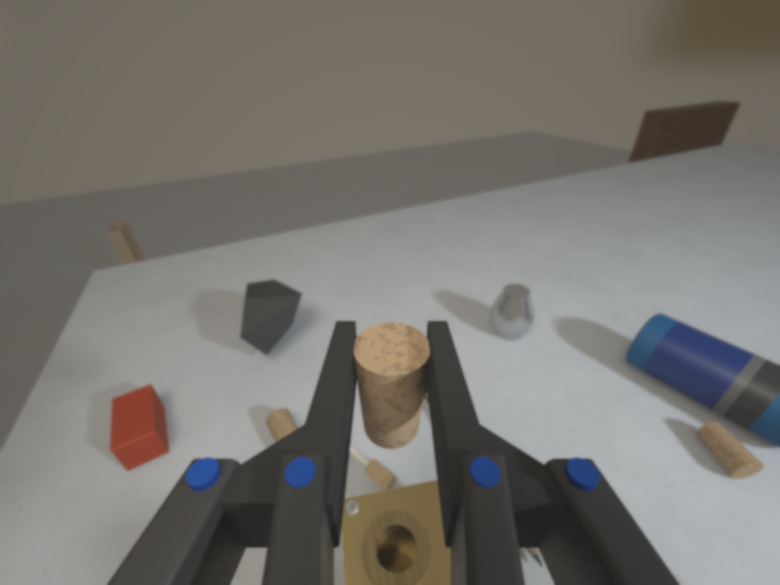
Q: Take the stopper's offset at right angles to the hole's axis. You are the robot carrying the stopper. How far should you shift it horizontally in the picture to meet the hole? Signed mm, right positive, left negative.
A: -0.8 mm
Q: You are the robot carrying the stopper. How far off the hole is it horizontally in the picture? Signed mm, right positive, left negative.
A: +0.8 mm
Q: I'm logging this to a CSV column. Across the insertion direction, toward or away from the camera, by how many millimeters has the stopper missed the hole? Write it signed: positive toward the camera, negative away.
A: 0.7
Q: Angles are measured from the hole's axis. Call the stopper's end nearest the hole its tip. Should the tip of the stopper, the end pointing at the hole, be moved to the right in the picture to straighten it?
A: Yes
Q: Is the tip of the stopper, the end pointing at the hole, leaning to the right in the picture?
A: No
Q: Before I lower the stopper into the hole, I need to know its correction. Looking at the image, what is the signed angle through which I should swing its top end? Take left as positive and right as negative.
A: 2.0°
